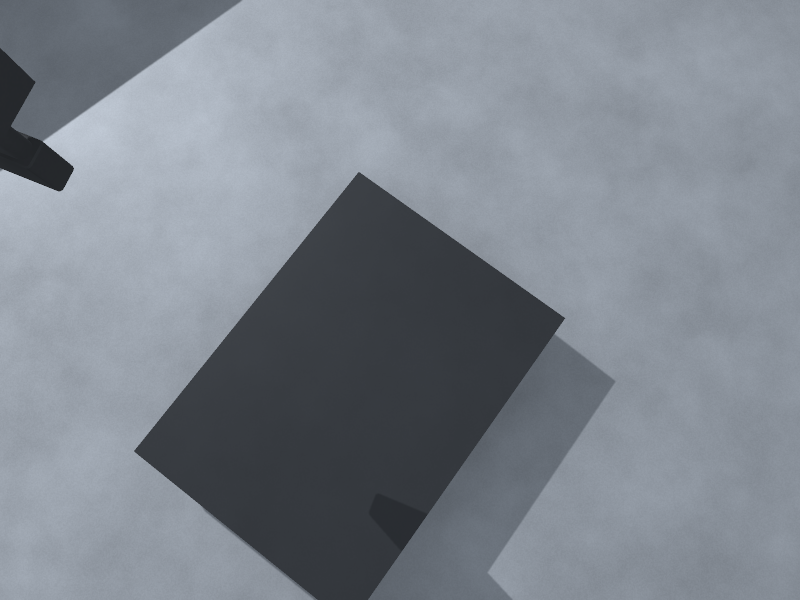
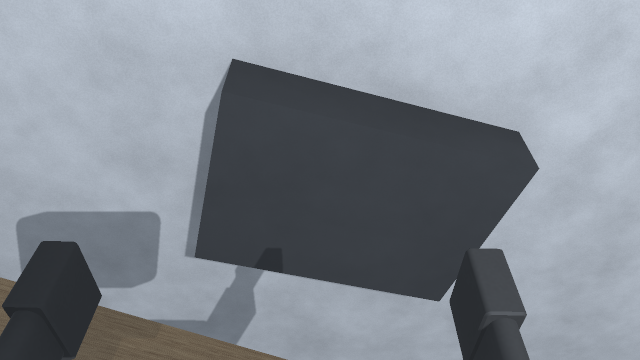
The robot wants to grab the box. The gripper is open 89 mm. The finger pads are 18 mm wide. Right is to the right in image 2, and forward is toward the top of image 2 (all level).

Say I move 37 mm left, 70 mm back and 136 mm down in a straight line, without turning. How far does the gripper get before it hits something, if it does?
About 142 mm
